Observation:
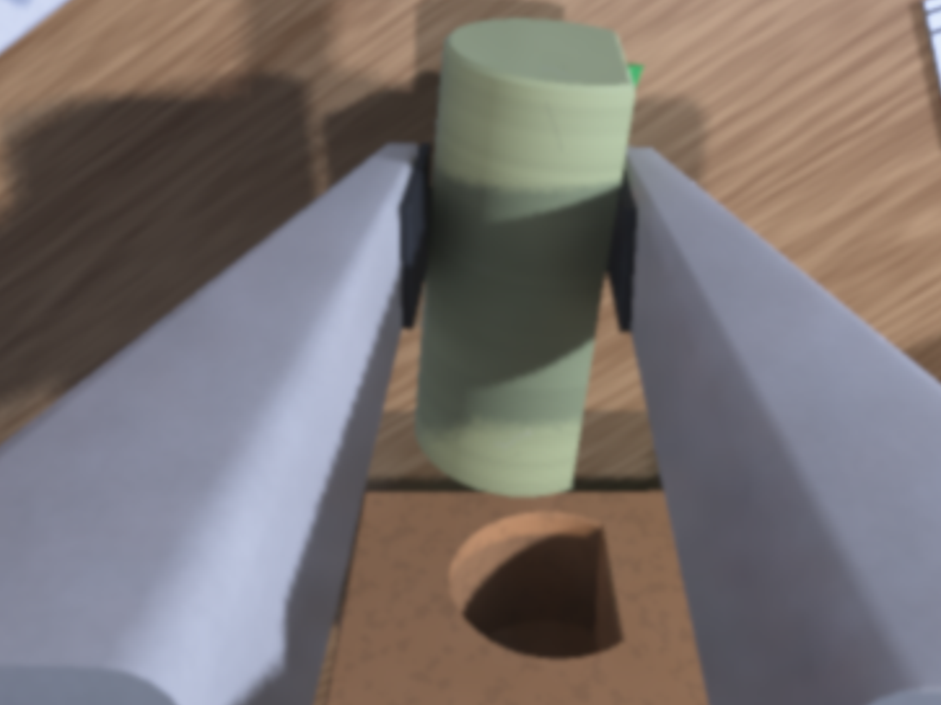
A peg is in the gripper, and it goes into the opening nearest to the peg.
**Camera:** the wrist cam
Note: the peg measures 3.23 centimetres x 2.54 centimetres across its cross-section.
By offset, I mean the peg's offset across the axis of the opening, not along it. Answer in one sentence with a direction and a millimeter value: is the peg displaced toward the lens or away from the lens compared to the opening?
It is displaced 7.5 mm away from the lens.

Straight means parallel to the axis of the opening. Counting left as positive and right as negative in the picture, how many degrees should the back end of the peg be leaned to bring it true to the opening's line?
5.4°

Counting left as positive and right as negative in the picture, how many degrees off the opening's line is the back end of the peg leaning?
-5.4°

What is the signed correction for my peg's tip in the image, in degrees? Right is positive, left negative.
5.4°

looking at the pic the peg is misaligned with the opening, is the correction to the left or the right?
to the right

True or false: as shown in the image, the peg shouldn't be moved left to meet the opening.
True

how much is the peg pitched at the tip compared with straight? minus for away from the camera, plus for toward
-5.1°

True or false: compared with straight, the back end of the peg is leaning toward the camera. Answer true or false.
true

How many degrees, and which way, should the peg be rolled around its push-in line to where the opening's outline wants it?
2.2° counterclockwise.
